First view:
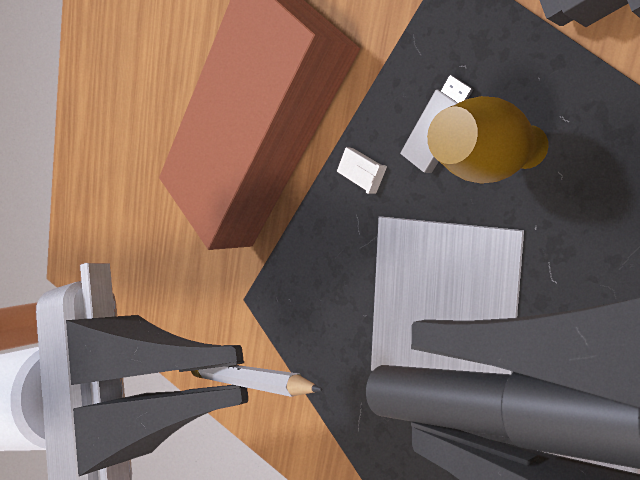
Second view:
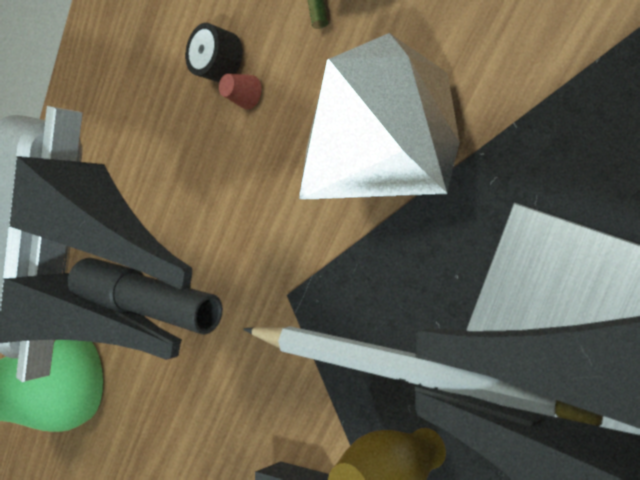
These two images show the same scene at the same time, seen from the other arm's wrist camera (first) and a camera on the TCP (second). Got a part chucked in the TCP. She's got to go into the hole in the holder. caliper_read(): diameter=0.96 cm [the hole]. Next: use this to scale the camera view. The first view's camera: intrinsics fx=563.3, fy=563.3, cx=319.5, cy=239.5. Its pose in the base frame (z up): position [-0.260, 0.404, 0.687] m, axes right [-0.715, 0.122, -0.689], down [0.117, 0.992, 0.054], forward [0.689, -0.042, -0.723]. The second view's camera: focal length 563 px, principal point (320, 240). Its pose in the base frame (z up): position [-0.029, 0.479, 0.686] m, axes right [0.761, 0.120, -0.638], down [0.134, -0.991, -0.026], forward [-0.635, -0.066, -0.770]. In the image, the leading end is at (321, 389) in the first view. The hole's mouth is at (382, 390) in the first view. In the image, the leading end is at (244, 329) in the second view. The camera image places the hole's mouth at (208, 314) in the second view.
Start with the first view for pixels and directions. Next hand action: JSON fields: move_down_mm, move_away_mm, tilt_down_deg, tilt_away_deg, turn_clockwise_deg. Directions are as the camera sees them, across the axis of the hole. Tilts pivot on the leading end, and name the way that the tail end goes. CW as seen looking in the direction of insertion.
{"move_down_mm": -1.9, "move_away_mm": 4.4, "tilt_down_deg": 1, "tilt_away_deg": -7, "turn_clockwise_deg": 0}
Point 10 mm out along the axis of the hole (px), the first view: (355, 387)
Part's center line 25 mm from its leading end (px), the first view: (278, 382)
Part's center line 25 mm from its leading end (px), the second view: (320, 346)
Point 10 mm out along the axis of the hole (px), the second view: (231, 321)
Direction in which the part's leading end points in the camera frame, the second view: [-0.88, -0.12, 0.46]
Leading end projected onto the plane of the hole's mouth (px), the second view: (197, 314)
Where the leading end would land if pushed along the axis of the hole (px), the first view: (370, 396)

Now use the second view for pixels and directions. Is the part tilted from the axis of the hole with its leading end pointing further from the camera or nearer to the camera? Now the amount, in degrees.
Nearer, 6°

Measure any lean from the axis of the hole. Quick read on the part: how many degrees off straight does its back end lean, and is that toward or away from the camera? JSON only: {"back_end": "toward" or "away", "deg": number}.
{"back_end": "away", "deg": 6}
